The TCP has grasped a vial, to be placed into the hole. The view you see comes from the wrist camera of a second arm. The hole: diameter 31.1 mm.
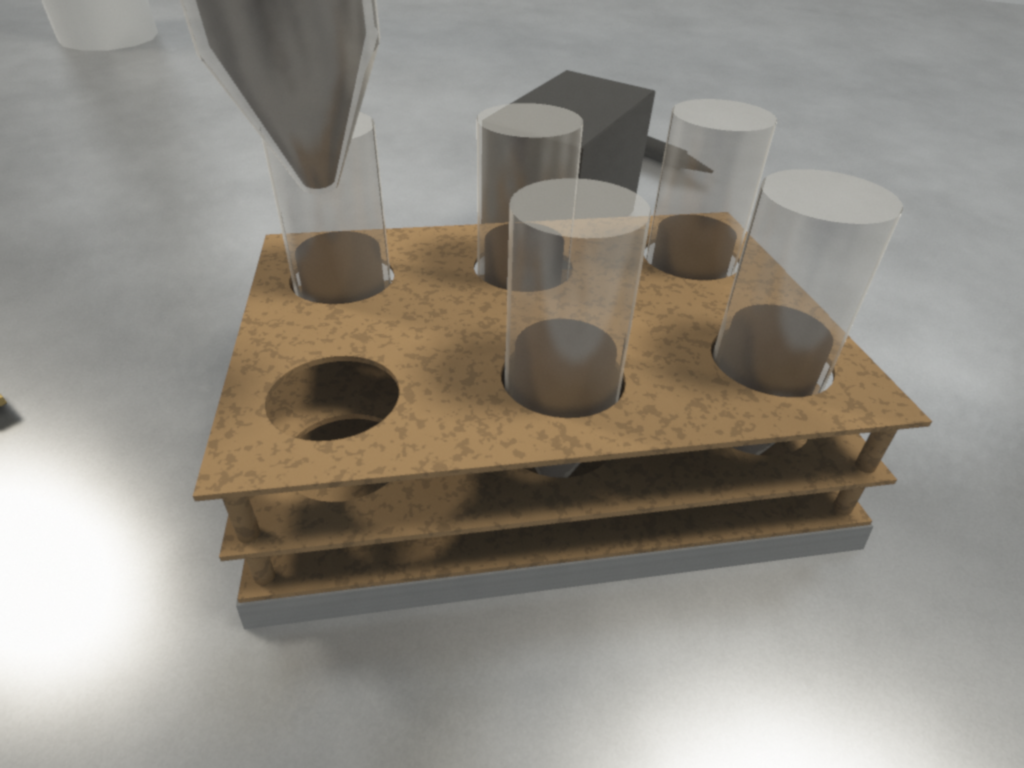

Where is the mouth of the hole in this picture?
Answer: (333, 395)
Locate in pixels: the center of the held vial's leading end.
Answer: (319, 183)
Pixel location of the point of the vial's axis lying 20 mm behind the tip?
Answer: (297, 77)
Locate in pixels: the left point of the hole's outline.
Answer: (264, 407)
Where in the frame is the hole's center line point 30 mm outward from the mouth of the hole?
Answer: (312, 284)
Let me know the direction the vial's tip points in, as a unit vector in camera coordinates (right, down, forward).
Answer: [-0.03, 0.66, 0.75]
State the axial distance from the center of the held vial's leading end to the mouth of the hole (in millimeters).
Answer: 50
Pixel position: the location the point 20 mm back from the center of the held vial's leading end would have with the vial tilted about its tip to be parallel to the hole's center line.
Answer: (300, 70)
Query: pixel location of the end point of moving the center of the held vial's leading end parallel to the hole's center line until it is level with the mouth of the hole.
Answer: (353, 386)
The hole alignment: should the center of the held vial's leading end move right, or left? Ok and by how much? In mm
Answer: 5 mm left
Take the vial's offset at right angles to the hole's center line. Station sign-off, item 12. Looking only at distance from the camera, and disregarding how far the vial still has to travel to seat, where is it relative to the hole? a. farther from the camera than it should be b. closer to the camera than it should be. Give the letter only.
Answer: a
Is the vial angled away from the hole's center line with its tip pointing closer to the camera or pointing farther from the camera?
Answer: farther
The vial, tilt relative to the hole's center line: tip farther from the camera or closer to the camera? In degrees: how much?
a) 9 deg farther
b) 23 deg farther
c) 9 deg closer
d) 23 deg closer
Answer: a
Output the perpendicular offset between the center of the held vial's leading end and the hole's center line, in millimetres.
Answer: 5
